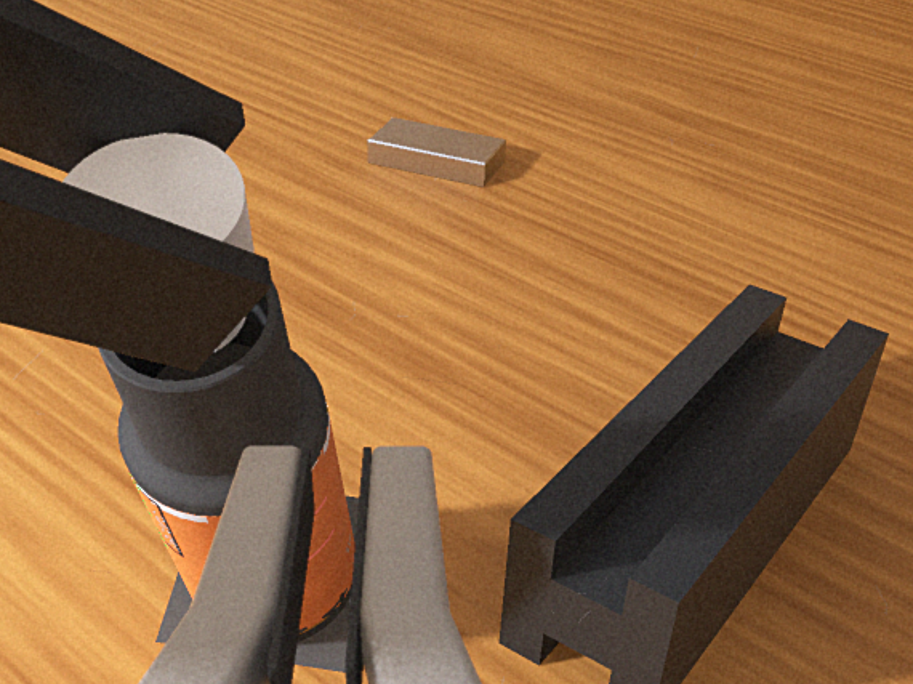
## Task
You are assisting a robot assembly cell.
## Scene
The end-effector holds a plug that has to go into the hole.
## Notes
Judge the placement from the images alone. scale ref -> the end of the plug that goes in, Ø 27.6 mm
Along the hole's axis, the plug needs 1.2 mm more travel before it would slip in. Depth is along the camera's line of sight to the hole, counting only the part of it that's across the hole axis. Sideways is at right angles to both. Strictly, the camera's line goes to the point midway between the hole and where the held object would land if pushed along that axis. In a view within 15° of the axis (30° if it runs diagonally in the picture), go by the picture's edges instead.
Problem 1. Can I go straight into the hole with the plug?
Yes. It's lined up and straight, so slide it straight in.
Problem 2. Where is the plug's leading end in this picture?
(185, 310)
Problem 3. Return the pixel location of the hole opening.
(187, 314)
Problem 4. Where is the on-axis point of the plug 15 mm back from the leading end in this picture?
(165, 251)
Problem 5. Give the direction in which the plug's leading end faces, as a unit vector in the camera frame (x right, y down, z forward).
[0.03, 0.52, 0.86]
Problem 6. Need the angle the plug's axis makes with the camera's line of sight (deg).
41
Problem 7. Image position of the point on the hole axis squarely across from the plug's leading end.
(185, 310)
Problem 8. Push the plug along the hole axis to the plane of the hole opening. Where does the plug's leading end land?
(187, 315)
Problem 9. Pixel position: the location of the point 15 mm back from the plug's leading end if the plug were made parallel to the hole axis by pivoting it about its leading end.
(165, 251)
